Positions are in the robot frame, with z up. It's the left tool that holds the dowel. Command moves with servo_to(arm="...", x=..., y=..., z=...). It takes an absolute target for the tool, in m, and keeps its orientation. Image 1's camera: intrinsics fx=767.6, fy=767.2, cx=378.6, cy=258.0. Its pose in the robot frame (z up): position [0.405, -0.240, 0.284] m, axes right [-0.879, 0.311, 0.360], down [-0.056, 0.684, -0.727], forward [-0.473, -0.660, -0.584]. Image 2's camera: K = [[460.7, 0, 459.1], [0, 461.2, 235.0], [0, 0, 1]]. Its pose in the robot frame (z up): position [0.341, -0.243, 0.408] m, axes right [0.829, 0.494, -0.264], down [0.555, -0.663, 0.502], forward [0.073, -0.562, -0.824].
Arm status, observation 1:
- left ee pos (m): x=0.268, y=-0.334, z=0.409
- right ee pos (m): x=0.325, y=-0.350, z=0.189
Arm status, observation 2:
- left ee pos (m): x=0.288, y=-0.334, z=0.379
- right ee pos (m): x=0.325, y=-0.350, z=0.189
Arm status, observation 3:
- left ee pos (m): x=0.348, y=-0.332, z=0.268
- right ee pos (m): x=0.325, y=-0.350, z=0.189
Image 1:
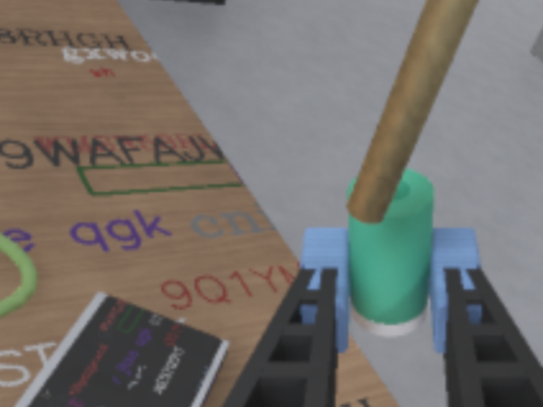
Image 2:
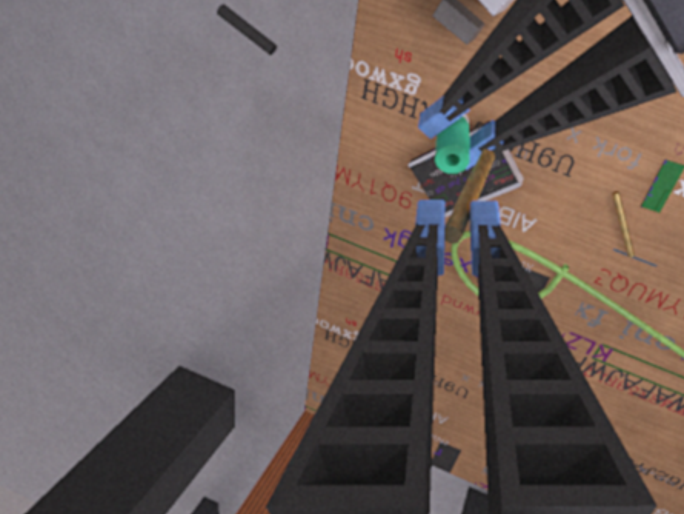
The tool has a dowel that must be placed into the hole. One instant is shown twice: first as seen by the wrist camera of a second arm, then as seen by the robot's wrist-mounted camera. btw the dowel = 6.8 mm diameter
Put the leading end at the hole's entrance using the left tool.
servo_to(arm="left", x=0.335, y=-0.346, z=0.263)
